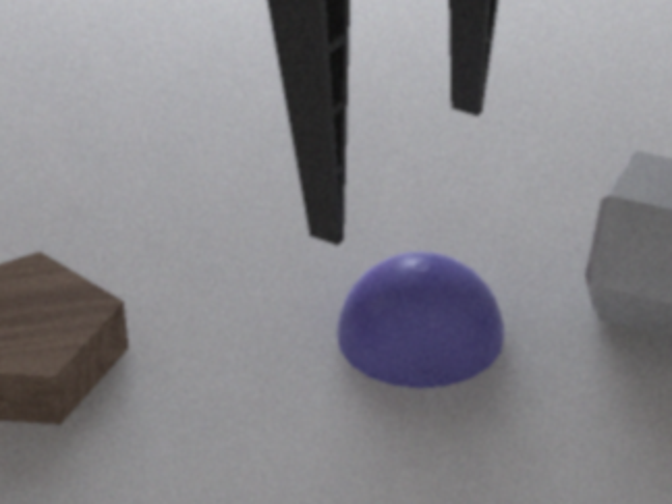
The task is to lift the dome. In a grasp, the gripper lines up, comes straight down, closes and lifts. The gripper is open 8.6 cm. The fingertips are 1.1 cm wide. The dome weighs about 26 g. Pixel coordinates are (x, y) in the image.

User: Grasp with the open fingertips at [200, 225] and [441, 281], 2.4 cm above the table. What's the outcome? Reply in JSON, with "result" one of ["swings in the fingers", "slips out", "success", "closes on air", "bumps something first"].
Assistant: {"result": "bumps something first"}
